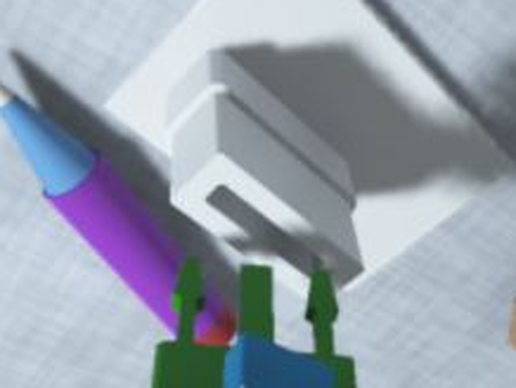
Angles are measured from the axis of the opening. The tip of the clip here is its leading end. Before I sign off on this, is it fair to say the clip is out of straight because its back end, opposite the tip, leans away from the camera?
Yes

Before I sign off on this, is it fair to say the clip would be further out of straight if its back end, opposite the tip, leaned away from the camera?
Yes

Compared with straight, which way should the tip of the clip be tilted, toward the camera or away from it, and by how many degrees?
Away from the camera, 4°

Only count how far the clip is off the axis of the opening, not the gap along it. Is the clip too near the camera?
No

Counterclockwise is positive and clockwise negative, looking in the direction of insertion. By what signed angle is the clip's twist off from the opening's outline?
+37°

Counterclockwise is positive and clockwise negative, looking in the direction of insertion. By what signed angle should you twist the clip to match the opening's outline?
-37°

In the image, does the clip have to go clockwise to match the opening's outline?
Yes.

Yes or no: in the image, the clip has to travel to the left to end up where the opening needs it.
No

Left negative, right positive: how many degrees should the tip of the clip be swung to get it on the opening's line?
-4°

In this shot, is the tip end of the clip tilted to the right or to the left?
It's tilted to the right.

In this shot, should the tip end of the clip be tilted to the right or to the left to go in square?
It should be tilted to the left.
